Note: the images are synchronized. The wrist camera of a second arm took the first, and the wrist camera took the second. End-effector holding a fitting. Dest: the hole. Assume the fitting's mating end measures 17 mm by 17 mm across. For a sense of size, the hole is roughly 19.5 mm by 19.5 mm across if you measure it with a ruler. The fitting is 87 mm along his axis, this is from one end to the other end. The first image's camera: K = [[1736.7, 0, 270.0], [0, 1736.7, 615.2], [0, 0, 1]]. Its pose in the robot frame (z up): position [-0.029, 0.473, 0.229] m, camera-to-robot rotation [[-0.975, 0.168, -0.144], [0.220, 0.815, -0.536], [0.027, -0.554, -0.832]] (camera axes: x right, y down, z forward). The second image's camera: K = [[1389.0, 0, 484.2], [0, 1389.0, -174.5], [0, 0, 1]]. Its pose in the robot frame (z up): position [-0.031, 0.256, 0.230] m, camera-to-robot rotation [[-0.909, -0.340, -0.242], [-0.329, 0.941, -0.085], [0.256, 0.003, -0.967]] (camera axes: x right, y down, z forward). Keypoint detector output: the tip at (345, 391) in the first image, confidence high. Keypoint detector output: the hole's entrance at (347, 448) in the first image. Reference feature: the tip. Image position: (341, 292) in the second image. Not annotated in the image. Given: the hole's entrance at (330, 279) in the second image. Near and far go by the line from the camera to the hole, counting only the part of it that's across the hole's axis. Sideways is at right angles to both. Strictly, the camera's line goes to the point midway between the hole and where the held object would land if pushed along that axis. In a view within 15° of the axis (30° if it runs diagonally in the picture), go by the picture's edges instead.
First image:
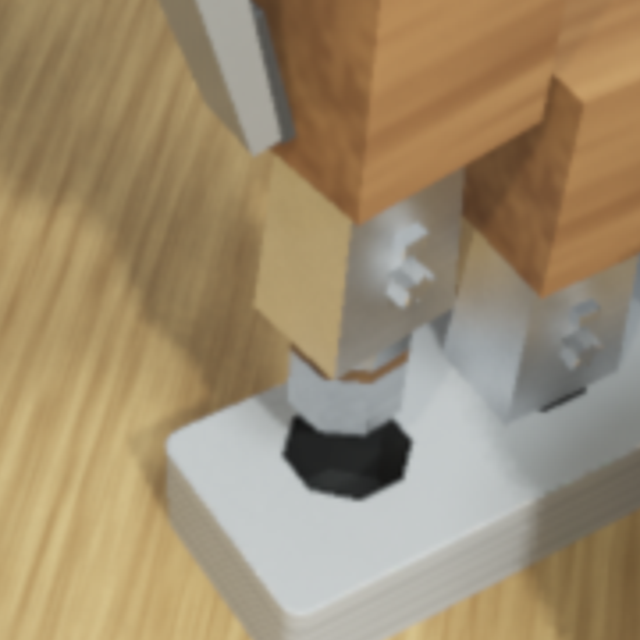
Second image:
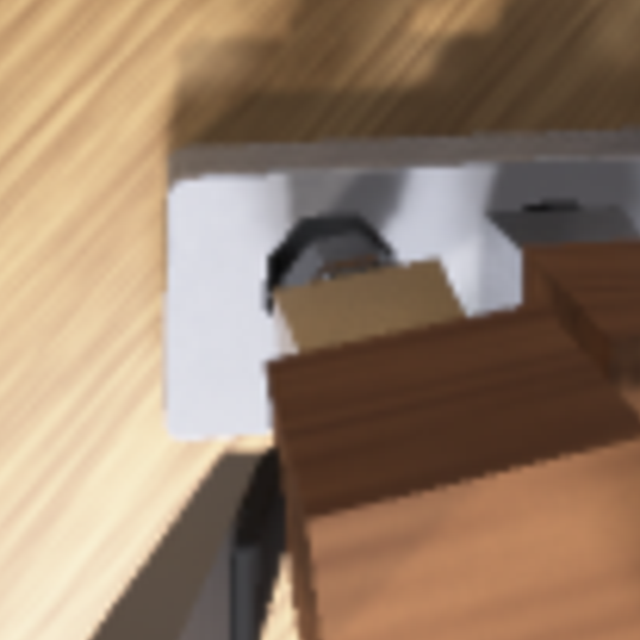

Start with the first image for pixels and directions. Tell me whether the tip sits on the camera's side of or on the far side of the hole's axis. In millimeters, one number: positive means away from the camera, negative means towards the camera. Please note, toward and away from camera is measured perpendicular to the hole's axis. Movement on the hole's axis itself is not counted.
1.4
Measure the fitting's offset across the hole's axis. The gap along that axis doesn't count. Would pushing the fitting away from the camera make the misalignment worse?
Yes
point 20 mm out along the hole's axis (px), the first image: (356, 361)
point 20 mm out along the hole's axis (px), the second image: (351, 325)
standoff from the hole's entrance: 11.6 mm
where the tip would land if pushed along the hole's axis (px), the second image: (329, 267)
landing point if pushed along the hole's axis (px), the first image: (340, 440)
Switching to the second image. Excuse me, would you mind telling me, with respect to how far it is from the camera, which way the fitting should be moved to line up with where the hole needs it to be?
Farther from the camera
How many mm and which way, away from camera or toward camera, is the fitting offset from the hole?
1.7 mm toward the camera.
